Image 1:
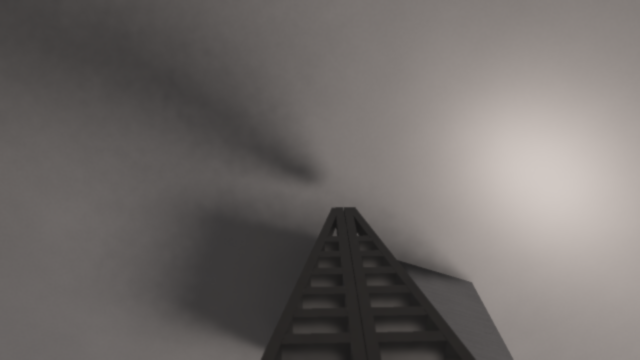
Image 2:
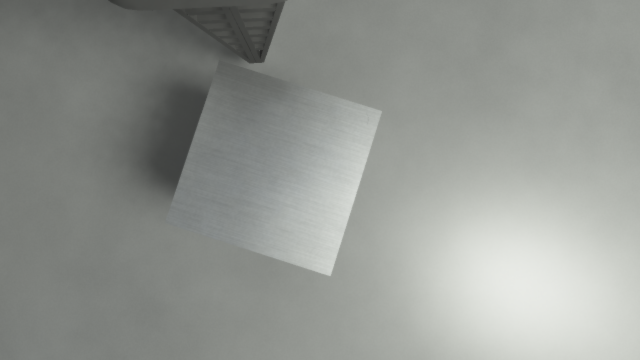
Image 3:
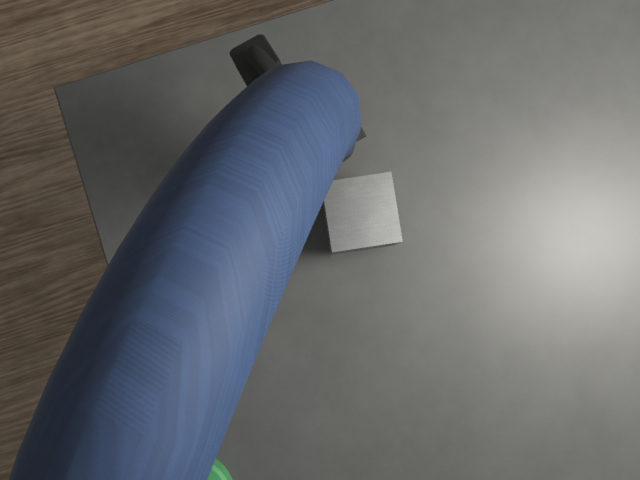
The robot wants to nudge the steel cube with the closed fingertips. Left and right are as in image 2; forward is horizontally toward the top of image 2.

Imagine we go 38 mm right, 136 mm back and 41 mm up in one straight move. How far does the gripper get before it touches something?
About 18 mm
